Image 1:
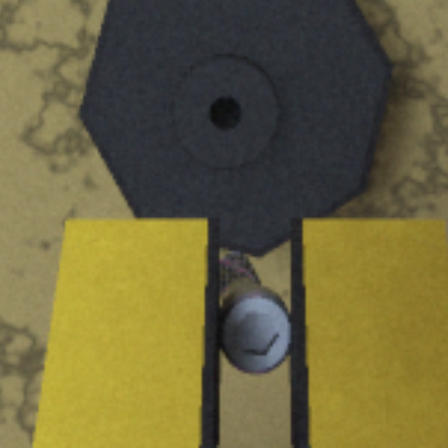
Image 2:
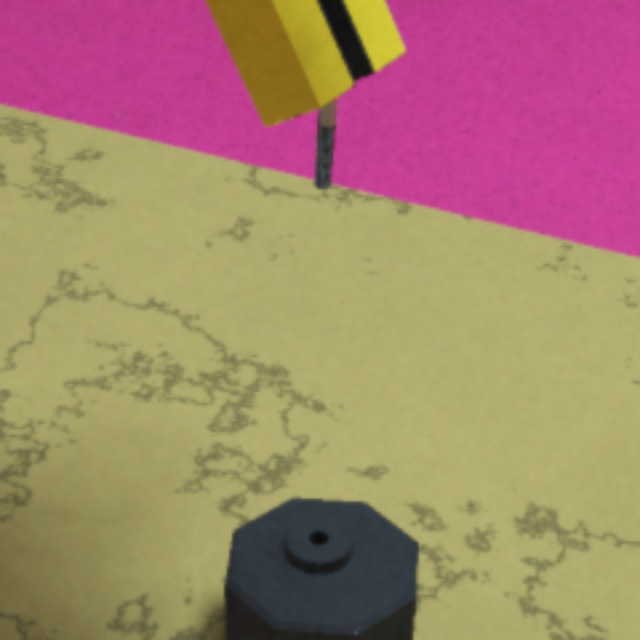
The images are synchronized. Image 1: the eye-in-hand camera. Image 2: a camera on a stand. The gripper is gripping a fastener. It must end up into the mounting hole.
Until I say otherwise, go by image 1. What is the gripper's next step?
Tilt the fastener's tail end 4° left and 5° toward the bottom of the picture, pivoting on its tip. Shift the fastener 2 mm left. Then slide it straight in.
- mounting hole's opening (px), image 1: (225, 113)
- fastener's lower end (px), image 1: (234, 273)
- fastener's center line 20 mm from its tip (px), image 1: (252, 322)
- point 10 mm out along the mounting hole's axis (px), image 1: (223, 125)
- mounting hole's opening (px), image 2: (318, 538)
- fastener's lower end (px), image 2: (322, 184)
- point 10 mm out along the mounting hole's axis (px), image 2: (320, 500)
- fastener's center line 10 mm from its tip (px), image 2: (325, 133)
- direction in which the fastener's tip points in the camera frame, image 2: [-0.05, 0.68, 0.73]
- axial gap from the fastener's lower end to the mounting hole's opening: 81 mm
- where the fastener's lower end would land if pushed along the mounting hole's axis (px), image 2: (312, 544)
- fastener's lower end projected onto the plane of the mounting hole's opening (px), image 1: (242, 114)
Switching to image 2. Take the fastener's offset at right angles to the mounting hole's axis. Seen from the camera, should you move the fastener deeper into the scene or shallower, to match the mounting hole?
Deeper
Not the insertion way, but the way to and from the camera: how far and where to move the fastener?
2 mm farther from the camera
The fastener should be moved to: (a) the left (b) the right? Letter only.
b
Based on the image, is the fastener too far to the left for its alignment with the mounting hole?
Yes
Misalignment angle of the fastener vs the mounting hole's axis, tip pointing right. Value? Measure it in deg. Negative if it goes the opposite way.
-2
